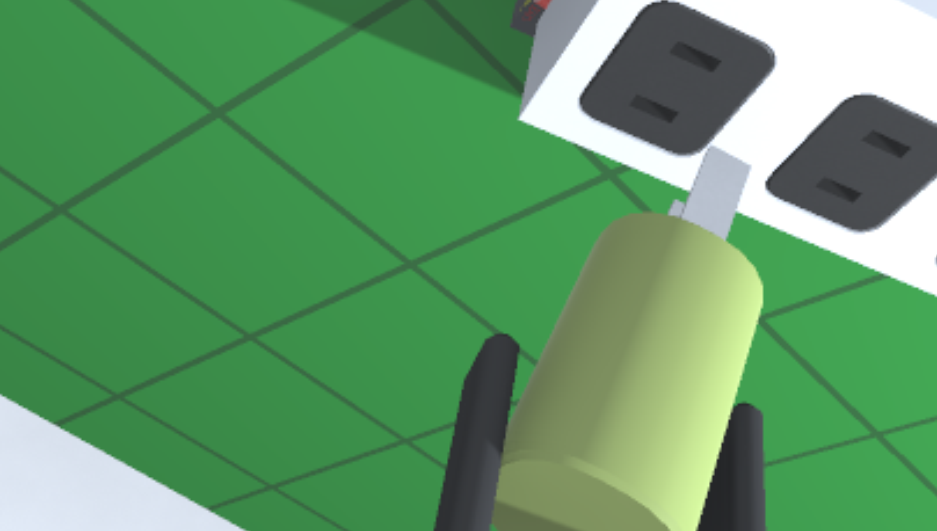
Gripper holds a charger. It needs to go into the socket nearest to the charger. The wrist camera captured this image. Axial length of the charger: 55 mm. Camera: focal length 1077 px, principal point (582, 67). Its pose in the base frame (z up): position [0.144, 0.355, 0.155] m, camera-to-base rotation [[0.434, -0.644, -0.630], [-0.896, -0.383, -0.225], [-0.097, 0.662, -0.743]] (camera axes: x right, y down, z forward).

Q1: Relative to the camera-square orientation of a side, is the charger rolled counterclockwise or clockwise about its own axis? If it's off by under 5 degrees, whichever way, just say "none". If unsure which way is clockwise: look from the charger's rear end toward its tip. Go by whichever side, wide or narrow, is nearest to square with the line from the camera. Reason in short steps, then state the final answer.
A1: Across its tip, its midline runs from (691, 173) to (730, 194)
Square to the camera, that would run from (689, 176) to (731, 192)
So it's rolled about 9° clockwise
=> clockwise
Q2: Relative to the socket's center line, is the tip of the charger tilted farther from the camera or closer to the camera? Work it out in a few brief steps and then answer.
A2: If it were straight, the charger would be seen about 48° from end-on
It's seen about 44° from end-on
Its rear end leans 48 - 44 = 4° closer to the camera, so its tip points farther from the camera
=> farther
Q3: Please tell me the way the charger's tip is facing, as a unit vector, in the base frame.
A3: [0.05, -0.25, -0.97]
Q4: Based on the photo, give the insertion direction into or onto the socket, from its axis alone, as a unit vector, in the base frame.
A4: [0.00, 0.00, -1.00]
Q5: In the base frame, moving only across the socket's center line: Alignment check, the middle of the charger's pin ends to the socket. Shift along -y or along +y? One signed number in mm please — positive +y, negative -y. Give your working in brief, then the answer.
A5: Move right ≈ -5.8 mm, along [0.48, -0.88, 0.00]
Move farther from the camera ≈ -2.1 mm, along [-0.88, -0.48, 0.00]
y: -5.8 × -0.88 + -2.1 × -0.48 = 6.1 mm
=> 6.1
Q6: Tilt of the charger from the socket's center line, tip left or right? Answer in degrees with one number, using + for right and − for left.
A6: 14
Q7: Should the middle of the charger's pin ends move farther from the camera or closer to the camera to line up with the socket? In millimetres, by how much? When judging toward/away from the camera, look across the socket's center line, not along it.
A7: closer, 2.1 mm
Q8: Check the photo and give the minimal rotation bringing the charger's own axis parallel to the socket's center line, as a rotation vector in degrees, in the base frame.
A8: [15, 3, 0]
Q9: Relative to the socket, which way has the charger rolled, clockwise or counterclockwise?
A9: counterclockwise
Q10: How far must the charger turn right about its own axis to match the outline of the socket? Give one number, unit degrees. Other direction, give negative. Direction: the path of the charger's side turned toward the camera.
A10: 7
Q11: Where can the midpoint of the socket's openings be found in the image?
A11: (674, 83)
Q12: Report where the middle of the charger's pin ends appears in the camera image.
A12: (710, 184)
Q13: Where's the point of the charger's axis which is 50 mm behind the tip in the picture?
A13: (593, 489)
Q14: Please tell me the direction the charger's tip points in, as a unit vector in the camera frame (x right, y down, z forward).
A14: [0.34, -0.57, 0.75]
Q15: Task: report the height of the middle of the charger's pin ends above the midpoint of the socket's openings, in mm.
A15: 18.5 mm
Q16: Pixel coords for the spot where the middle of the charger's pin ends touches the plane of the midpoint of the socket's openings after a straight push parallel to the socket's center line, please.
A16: (711, 95)
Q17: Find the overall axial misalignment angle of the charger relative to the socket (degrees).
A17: 15 degrees
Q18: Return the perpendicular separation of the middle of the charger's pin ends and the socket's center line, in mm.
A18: 6.2 mm
